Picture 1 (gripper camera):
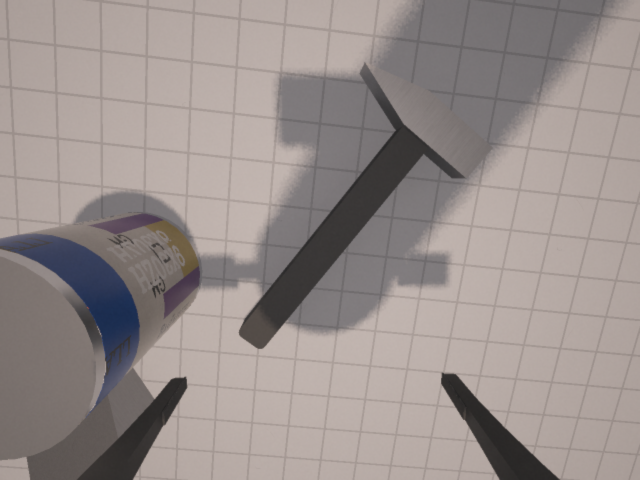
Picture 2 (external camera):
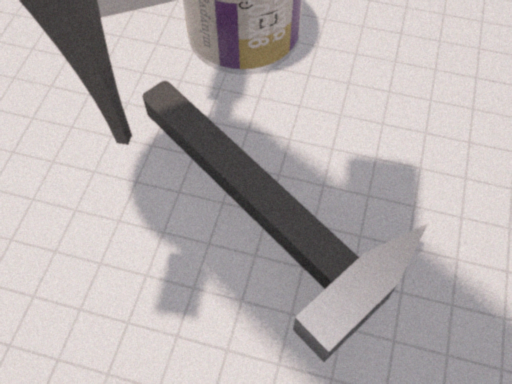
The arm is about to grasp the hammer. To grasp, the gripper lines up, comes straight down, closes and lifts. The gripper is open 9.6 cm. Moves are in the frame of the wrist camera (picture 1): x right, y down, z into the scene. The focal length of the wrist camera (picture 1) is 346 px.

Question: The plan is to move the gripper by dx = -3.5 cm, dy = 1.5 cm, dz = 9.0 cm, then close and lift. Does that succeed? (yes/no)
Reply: no
